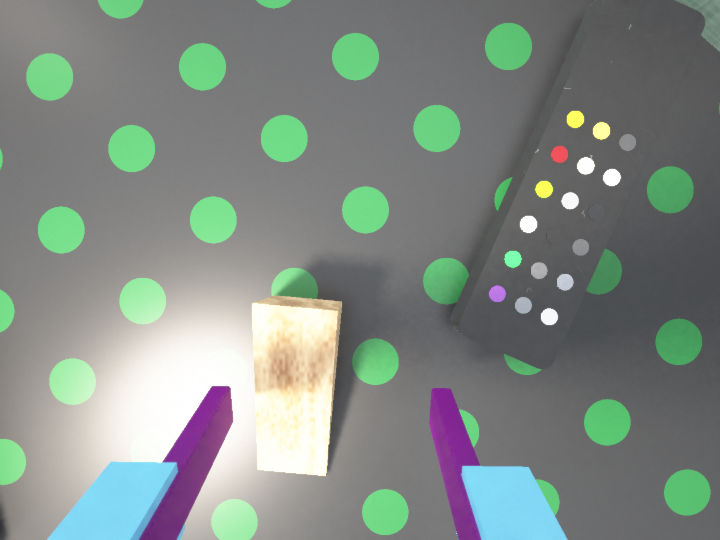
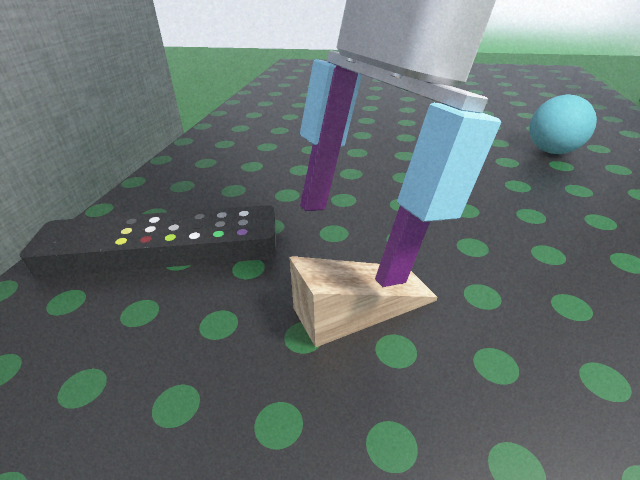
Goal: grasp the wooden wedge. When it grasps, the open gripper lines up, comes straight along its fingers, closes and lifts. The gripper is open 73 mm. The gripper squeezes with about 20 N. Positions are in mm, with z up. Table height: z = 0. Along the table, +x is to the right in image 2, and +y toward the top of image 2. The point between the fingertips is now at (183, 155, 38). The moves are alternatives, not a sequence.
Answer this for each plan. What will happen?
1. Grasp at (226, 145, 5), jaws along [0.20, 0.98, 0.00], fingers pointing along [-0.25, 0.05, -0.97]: It slips out of the fingers as they lift.
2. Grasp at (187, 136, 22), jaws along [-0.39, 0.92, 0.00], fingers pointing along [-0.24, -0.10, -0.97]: It's held firmly, and lifts cleanly.
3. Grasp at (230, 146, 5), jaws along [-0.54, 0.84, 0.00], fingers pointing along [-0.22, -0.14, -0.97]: It slips out of the fingers as they lift.
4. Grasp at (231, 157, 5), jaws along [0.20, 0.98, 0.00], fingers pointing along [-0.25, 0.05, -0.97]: It slips out of the fingers as they lift.
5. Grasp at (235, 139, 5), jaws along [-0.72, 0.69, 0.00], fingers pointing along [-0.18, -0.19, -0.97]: A finger hits the wooden wedge on the way in.
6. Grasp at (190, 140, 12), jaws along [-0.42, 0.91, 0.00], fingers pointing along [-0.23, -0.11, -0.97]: It's held firmly, and lifts cleanly.
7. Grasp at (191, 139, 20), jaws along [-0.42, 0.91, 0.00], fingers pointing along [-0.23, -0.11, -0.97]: It's held firmly, and lifts cleanly.
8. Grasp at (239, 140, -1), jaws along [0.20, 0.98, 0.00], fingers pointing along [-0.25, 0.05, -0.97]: A finger hits the table on the way in.
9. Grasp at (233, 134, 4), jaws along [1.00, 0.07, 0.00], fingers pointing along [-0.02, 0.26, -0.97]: A finger hits the wooden wedge on the way in.
